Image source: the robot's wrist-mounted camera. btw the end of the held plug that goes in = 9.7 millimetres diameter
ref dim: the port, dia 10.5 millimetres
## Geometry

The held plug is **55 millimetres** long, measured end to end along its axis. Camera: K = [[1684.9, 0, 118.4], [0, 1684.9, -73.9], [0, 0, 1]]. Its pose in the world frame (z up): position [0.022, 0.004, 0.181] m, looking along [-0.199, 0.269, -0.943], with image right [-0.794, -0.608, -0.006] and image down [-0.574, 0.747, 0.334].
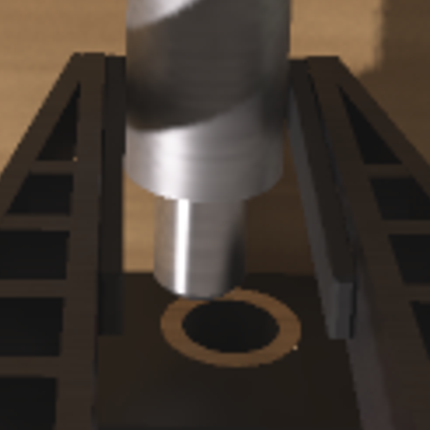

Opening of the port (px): x=230, y=326
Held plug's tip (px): x=198, y=283
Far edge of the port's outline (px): x=231, y=299
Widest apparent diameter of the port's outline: 97 px
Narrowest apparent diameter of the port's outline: 54 px
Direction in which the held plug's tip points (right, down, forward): [-0.02, 0.94, 0.33]
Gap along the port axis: 6.8 mm
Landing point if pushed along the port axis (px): x=197, y=339
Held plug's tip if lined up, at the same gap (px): x=233, y=270
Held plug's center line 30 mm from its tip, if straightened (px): x=207, y=20
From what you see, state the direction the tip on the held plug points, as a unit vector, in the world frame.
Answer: [-0.59, 0.80, 0.00]
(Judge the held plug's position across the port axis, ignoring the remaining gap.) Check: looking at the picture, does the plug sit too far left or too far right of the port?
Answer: Too far left
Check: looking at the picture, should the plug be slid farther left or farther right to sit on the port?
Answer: Farther right
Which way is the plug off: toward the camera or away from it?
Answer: Toward the camera, 2.9 mm.
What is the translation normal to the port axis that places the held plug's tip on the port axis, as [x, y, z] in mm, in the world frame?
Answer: [-3.0, -2.2, -2.7]
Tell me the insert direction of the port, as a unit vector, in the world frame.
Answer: [-0.60, 0.80, 0.00]
